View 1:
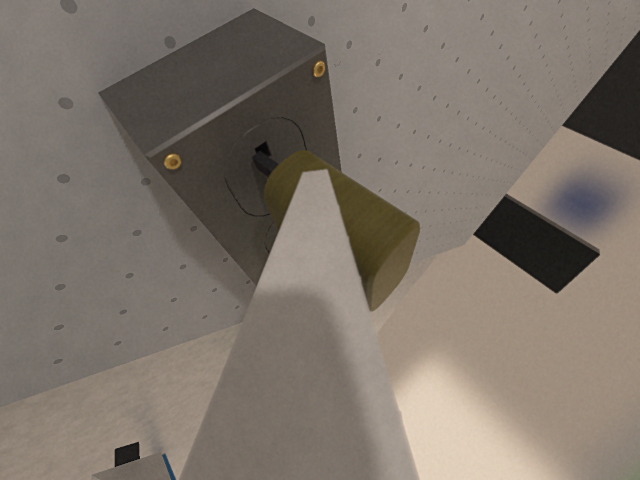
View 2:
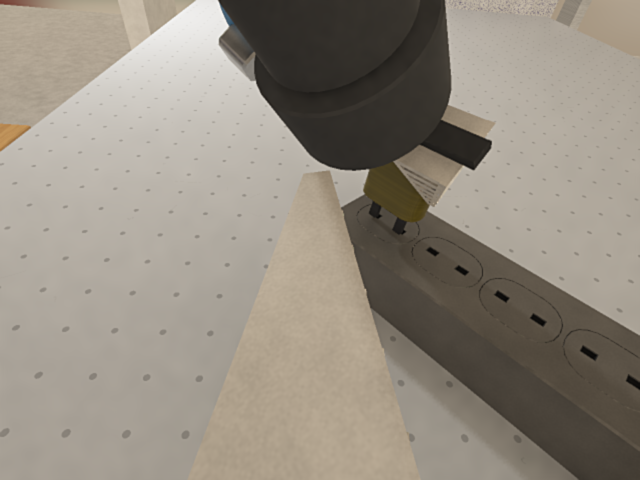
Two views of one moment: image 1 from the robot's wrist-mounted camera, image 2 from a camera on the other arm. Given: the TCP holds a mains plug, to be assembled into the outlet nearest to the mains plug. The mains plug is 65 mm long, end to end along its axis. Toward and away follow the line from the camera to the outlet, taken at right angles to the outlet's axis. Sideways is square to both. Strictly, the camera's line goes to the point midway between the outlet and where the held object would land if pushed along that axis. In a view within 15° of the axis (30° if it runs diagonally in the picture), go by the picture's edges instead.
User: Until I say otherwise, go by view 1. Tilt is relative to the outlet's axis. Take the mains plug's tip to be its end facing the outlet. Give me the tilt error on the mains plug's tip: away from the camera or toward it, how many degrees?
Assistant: Toward the camera, 4°
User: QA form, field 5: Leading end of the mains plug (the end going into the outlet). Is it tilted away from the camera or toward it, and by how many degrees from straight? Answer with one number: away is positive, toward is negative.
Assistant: -4°
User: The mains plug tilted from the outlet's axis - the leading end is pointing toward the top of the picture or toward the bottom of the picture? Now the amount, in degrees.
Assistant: down, 6°
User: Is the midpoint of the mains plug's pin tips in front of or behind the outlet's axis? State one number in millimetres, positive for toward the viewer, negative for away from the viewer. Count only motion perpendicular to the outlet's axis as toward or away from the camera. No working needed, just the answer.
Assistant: 1.2
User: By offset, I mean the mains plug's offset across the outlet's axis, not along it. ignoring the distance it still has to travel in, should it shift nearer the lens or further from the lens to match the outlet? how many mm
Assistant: further from the lens, 1.2 mm
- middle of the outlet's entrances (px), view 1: [271, 172]
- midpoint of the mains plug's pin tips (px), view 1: [265, 178]
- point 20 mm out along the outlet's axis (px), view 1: [300, 199]
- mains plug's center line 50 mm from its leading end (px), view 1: [359, 248]
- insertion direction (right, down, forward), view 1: [-0.63, -0.62, 0.47]
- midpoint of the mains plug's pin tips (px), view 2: [384, 223]
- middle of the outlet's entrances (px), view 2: [387, 222]
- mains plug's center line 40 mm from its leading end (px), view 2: [403, 175]
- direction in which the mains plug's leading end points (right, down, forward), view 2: [-0.18, 0.75, 0.64]
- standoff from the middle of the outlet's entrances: 0.9 mm
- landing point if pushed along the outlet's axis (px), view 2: [384, 224]
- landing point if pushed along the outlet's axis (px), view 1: [264, 177]
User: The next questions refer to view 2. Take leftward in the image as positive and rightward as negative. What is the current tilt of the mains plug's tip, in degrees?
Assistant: 5°
